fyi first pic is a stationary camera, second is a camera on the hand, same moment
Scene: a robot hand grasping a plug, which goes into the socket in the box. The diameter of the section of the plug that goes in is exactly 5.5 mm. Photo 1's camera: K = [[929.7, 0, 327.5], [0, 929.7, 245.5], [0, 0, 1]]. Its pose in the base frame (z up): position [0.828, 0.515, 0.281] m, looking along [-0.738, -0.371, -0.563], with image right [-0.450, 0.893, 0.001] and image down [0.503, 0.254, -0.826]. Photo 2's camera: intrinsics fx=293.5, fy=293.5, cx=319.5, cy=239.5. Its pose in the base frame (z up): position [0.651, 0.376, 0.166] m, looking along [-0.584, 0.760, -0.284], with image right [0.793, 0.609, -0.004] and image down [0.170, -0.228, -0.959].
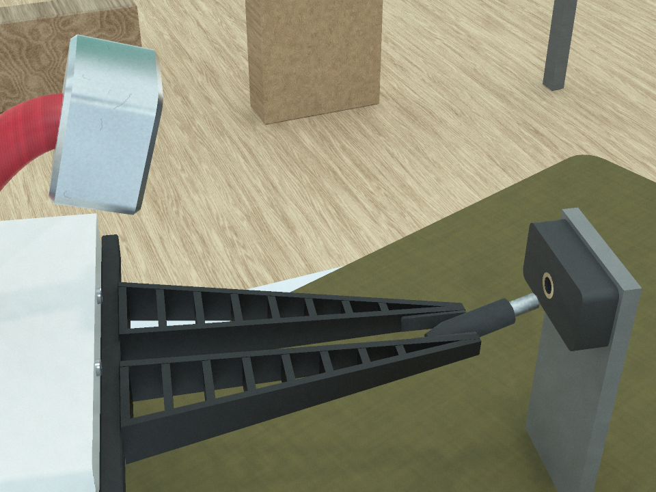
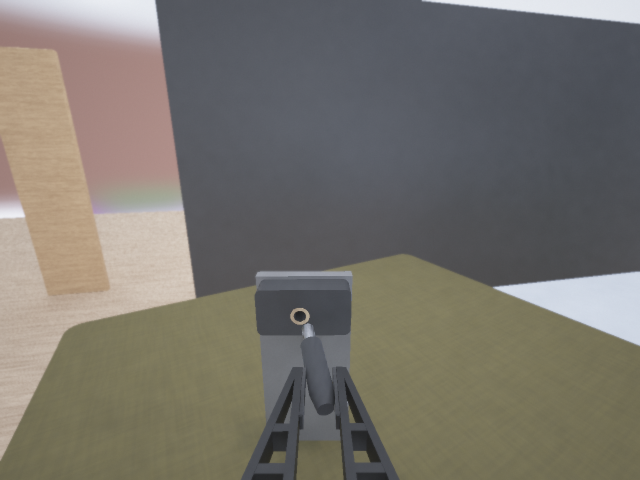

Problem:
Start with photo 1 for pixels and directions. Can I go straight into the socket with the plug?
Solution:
No. Tilt the plug's tail end 13 deg toward the top of the picture and 3 deg further from the camera, pivoting on its tip. Shift the plug 4.3 mm toward the top of the picture and 1.1 mm further from the camera. Then slide it straight in.
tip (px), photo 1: (536, 299)
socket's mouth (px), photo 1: (548, 285)
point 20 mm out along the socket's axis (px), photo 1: (491, 292)
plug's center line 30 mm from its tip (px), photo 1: (457, 330)
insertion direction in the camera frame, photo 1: [0.98, -0.11, 0.16]
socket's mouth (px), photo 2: (299, 316)
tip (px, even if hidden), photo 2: (307, 327)
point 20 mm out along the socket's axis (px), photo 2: (297, 342)
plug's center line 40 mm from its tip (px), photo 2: (325, 407)
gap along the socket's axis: 5.1 mm
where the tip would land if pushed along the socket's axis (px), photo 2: (307, 321)
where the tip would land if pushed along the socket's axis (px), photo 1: (551, 298)
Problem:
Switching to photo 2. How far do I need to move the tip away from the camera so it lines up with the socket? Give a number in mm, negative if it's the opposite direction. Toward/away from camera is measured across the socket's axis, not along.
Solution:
-2.3
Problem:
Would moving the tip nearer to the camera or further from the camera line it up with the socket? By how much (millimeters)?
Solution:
nearer, 2.3 mm
